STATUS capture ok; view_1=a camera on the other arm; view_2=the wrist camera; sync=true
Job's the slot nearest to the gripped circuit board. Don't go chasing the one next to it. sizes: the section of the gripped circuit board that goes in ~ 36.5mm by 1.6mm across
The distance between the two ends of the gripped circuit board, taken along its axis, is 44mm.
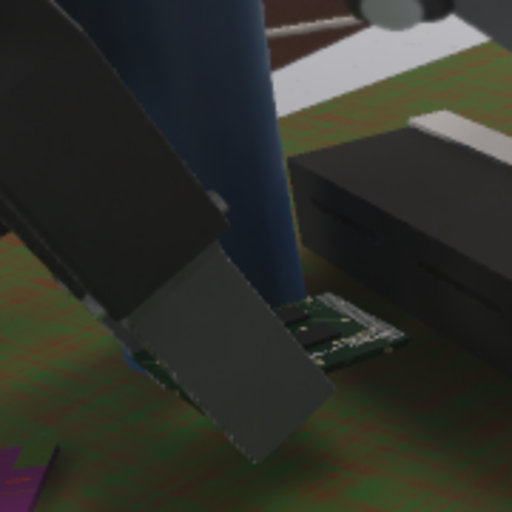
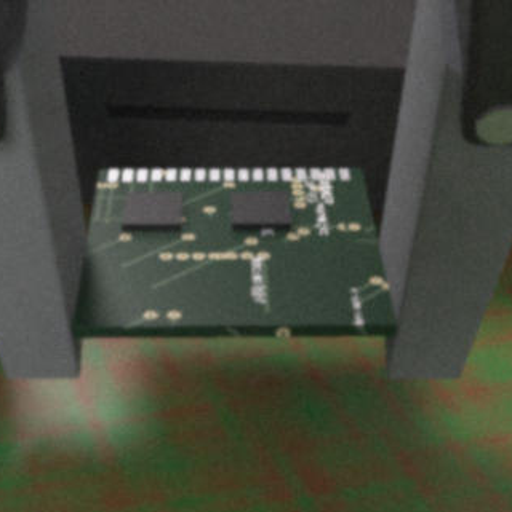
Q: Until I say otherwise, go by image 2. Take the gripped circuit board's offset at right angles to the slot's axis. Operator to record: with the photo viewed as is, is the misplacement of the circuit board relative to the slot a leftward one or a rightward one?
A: Rightward
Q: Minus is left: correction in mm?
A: -1 mm
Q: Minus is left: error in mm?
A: 1 mm
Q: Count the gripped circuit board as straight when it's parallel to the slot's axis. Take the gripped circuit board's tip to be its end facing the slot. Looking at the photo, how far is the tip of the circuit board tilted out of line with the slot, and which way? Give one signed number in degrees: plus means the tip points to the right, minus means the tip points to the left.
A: -2°
